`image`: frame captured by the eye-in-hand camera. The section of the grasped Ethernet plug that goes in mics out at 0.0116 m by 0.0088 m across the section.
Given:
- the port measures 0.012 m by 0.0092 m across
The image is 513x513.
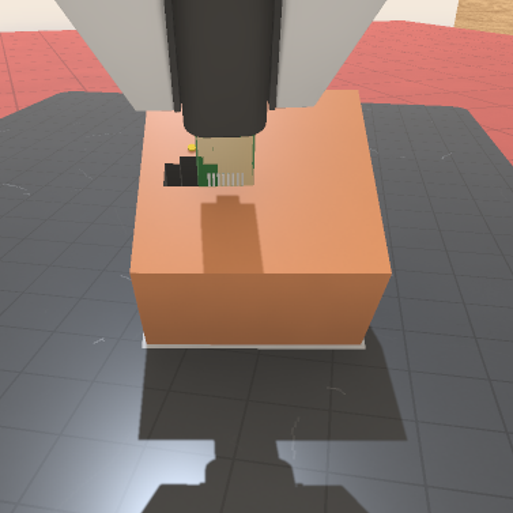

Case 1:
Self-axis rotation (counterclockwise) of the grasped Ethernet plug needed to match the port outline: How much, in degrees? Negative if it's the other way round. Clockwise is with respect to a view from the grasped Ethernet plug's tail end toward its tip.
-1
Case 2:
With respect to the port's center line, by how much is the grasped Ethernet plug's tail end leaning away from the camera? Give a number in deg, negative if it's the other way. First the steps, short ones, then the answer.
Tip at (225, 176)
30 mm back along its center line: (223, 44)
If it were straight, that would be at (226, 46)
The difference has a component of 1.7 px away from the camera
At about 3.61 px/mm, that's 1.7 / 3.61 = 0.5 mm
Its tail end leans asin(0.5 / 30) = 1° that way, so its tip points toward the camera
Final answer: 1
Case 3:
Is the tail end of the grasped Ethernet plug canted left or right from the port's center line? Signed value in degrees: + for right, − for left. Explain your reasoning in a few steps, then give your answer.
Tip at (225, 176)
30 mm back along its center line: (223, 44)
If it were straight, that would be at (226, 46)
The difference has a component of 2.9 px left
At about 5.89 px/mm, that's 2.9 / 5.89 = 0.5 mm
Its tail end leans asin(0.5 / 30) = 1° that way, so its tip points right
Final answer: -1
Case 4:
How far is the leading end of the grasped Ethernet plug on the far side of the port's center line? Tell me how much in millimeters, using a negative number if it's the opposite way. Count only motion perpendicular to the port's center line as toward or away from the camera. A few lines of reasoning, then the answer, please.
Tip at (225, 176), port at (190, 174)
Gap along the axis ≈ 3.8 mm
Pushed straight in, it lands at (225, 188)
Its miss has a component of 14.8 px toward the camera
Scale that way ≈ 3.3 px/mm
Offset = 14.8 / 3.3 = 4.5 mm
Final answer: -4.5
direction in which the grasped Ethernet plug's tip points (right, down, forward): [0.01, 0.52, 0.85]
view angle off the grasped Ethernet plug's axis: 46 degrees
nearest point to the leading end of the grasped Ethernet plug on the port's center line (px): (190, 162)
